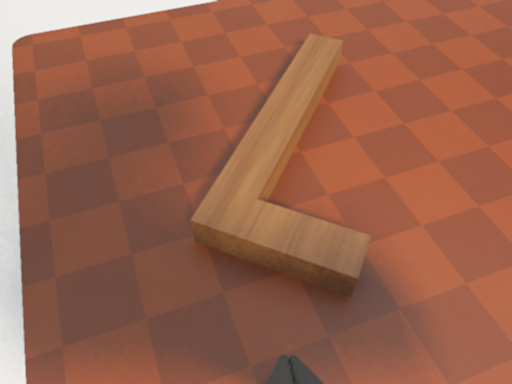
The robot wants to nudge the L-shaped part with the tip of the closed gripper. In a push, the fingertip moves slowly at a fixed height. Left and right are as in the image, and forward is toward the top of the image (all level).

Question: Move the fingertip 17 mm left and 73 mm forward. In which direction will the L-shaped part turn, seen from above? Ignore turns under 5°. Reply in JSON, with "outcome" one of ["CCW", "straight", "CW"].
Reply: {"outcome": "CW"}

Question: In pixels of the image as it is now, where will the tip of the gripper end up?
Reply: (239, 200)

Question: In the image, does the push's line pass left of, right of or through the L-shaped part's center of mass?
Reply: Left of it
